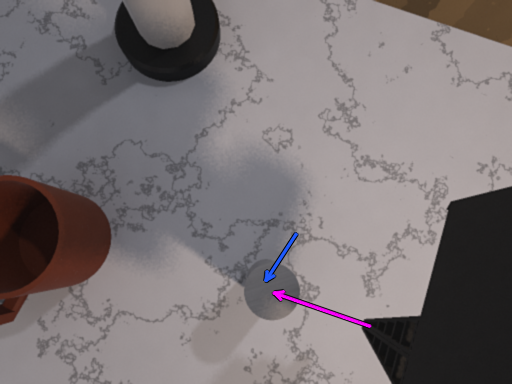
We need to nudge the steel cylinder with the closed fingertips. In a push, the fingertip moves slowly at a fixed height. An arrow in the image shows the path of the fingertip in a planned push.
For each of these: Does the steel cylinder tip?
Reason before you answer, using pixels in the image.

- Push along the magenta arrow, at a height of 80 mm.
Center of mass: [268, 283]
Path: [369, 326] to [274, 293]
The push is 80 mm up, and the edge of the base is 16 mm past the center of mass.
Tipping takes table friction over about 0.2, and most tables have more.
Answer: Yes
